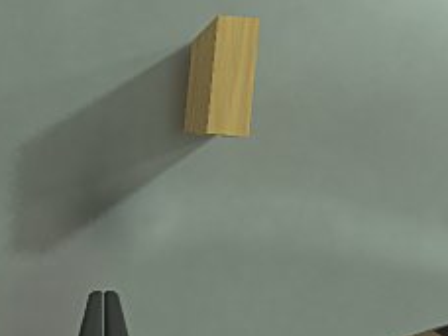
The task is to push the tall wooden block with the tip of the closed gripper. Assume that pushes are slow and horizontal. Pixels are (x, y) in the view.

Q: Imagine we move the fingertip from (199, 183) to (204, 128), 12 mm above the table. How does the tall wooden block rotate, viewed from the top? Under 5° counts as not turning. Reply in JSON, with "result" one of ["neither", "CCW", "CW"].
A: {"result": "neither"}
